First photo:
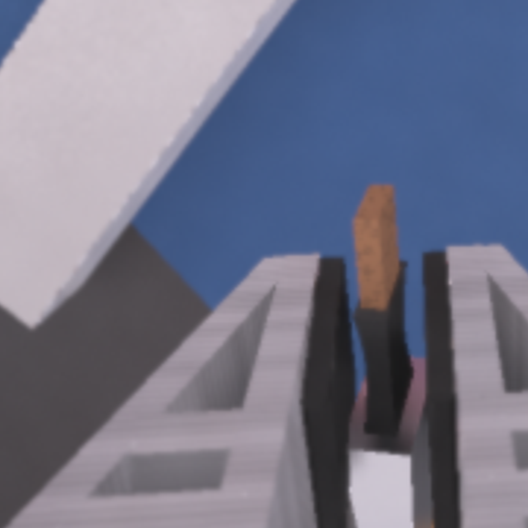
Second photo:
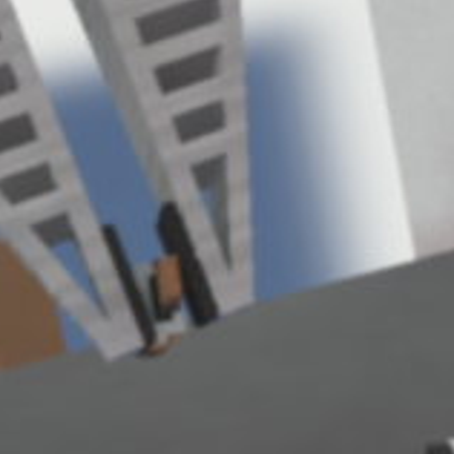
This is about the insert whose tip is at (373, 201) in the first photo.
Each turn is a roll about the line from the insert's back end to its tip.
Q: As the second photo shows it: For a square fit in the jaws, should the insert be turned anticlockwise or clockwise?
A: anticlockwise
